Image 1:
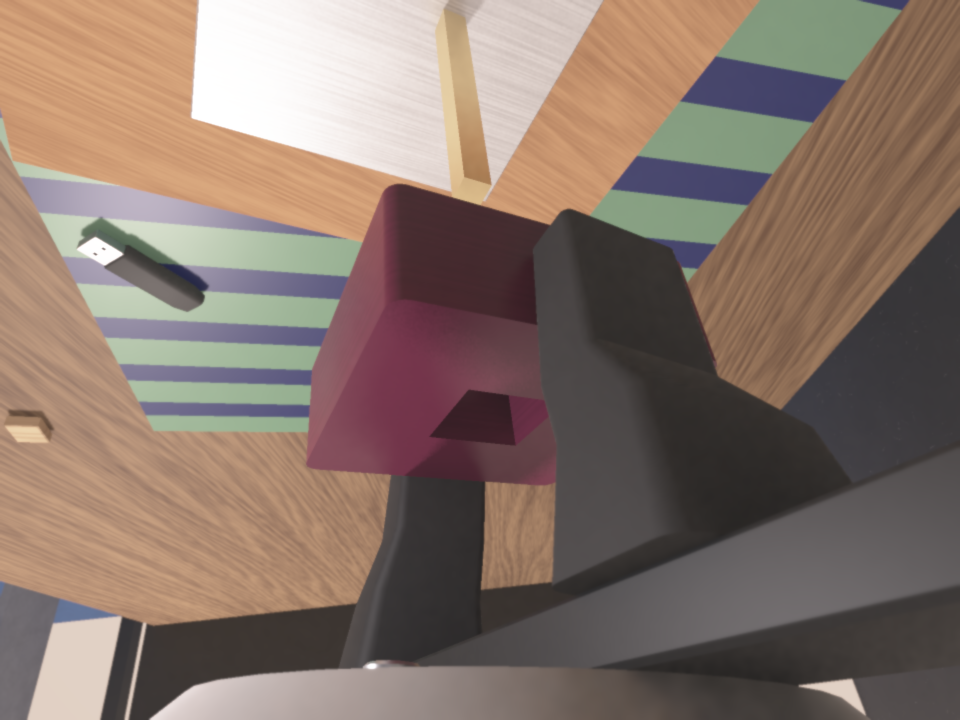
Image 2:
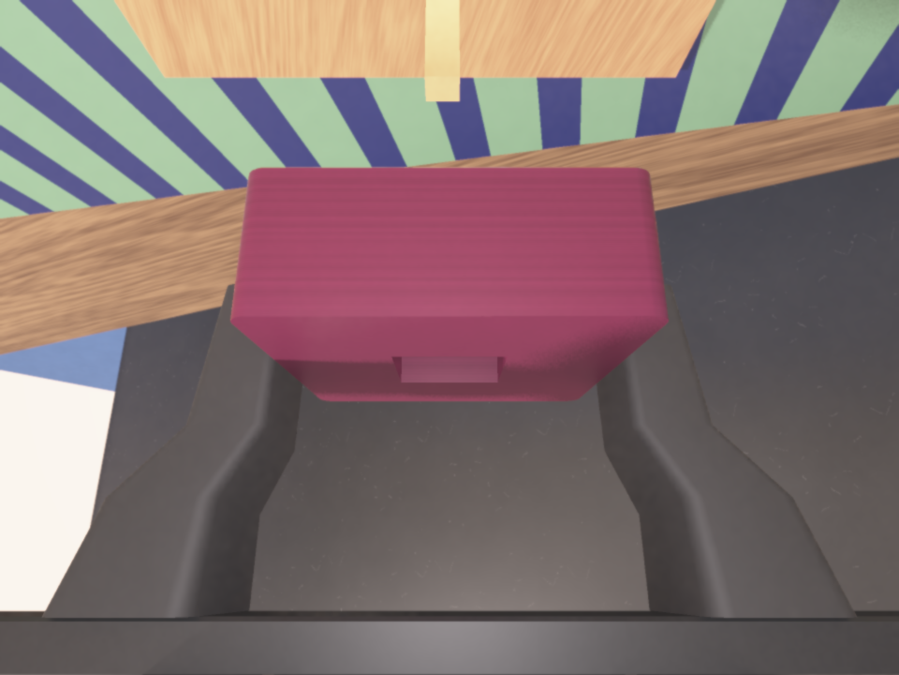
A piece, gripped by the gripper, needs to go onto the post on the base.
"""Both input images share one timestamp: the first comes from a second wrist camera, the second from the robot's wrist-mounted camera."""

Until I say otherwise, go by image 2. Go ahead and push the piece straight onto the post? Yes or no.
Yes. It's lined up and straight, so guide it straight on.

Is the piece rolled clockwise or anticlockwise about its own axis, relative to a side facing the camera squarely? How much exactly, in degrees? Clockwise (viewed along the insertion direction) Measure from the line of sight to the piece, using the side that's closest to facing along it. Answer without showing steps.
0°
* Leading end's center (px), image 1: (482, 322)
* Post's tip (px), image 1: (471, 192)
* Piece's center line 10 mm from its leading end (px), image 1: (488, 373)
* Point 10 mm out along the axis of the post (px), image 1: (476, 228)
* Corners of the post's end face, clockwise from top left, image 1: (464, 177), (491, 185), (479, 207), (452, 199)
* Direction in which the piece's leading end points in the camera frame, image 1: [-0.10, -0.84, 0.53]
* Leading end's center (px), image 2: (449, 256)
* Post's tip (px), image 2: (442, 89)
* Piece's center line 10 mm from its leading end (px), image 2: (449, 316)
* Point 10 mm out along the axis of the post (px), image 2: (442, 136)
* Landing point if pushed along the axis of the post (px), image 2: (449, 80)
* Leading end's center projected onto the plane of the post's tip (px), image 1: (465, 185)

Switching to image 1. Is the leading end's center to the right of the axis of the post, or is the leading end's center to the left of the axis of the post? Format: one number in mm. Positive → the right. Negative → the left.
-1

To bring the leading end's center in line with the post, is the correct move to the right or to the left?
Right
